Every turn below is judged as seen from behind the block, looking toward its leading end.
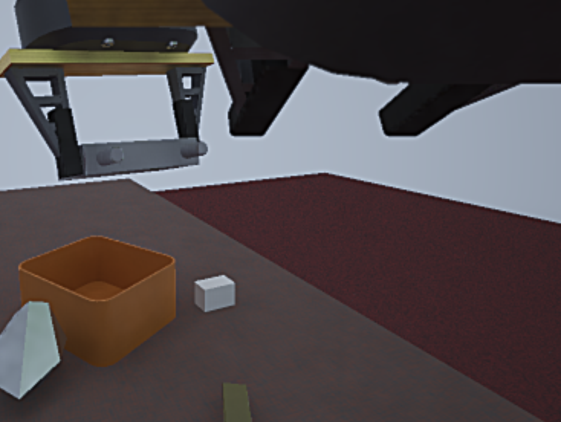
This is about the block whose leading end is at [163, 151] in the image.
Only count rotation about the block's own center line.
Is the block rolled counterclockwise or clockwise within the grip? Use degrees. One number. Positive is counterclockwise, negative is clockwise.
5

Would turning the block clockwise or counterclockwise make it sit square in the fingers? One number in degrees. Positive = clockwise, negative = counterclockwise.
5
